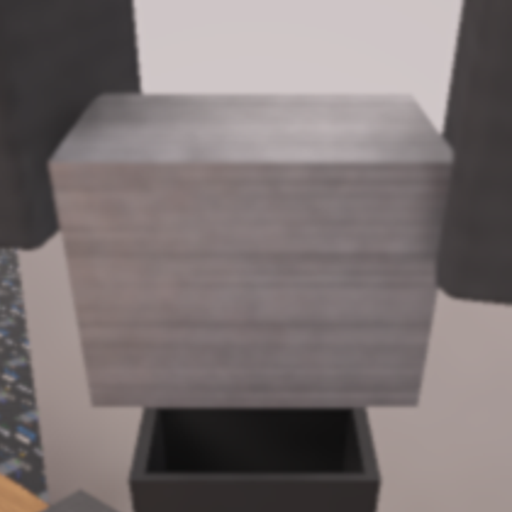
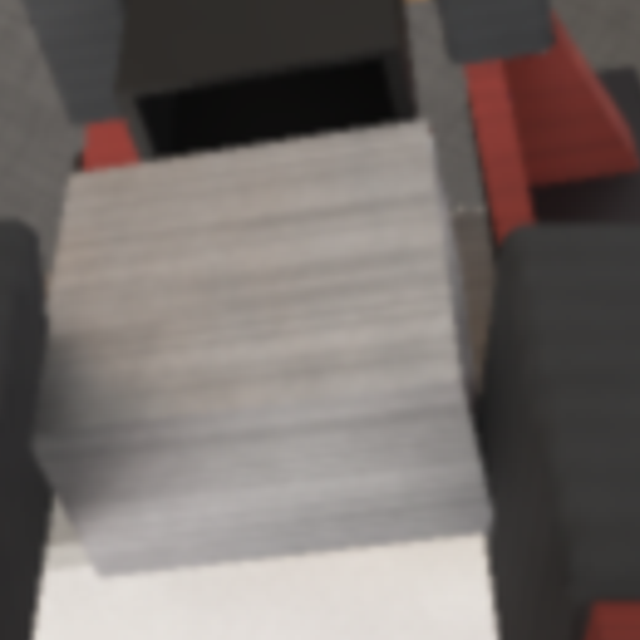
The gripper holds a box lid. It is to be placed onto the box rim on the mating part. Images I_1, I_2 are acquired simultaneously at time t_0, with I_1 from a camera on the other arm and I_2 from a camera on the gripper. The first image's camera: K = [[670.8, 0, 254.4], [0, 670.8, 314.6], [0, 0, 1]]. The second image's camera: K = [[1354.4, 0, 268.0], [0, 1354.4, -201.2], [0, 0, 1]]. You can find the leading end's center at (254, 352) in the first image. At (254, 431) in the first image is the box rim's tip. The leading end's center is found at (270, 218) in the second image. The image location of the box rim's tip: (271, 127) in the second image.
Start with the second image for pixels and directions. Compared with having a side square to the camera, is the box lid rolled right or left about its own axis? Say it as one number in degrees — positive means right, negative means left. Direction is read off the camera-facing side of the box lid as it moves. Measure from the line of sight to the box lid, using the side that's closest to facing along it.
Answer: -13
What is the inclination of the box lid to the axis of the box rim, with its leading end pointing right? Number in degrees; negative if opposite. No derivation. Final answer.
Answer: 0
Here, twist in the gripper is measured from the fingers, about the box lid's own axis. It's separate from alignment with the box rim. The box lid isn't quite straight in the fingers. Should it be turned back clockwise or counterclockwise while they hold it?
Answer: It should be turned back clockwise, 13 degrees.
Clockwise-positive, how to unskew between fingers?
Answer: +13°
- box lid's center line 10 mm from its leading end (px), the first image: (254, 229)
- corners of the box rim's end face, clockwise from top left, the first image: (146, 390), (362, 390), (381, 479), (127, 479)
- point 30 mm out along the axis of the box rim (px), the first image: (254, 30)
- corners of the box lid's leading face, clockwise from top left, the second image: (70, 170), (427, 115), (459, 263), (129, 310)
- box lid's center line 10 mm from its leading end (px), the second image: (268, 363)
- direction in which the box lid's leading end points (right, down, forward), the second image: [0.01, -0.53, 0.85]
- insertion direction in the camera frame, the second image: [0.01, -0.53, 0.85]
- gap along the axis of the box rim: 8 mm
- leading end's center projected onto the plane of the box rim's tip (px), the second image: (270, 125)
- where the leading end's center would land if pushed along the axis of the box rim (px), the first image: (254, 430)
